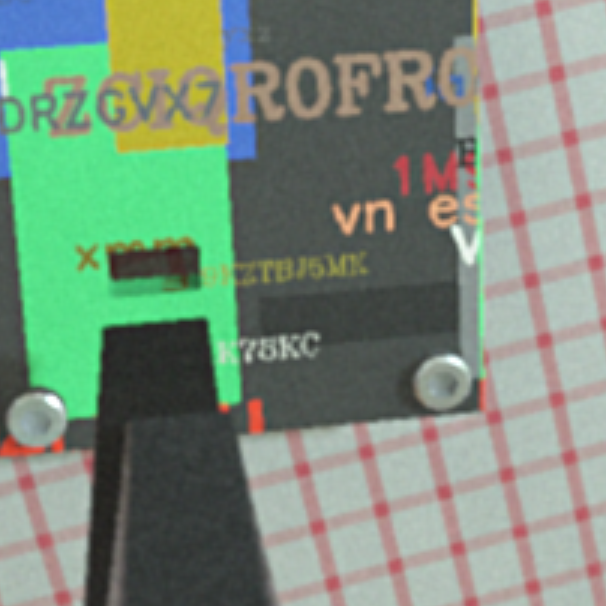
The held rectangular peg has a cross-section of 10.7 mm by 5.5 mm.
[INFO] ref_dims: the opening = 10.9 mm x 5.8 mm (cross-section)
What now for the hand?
It's lined up and straight, so guide it straight in.

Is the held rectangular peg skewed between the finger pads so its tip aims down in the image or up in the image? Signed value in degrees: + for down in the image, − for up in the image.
0

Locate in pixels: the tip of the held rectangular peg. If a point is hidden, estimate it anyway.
(156,344)

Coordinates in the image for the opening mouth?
(154,271)

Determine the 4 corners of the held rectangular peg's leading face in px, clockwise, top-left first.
(106,327), (203,318), (206,361), (109,370)

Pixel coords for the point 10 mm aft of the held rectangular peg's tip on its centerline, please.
(158,397)

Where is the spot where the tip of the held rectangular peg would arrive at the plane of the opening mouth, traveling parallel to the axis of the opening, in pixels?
(154,271)
